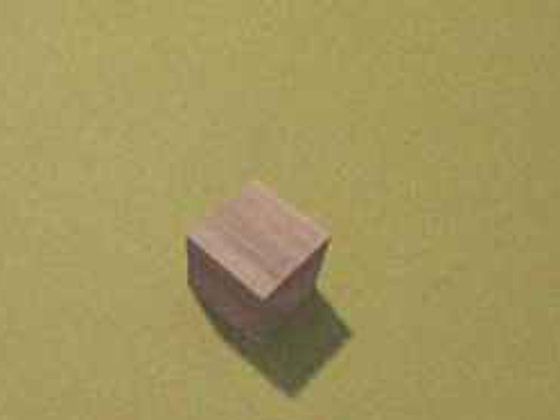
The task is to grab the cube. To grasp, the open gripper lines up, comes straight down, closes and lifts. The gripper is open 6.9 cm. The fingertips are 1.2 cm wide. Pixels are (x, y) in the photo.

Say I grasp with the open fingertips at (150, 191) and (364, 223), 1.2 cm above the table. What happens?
It slips out as the fingers close.
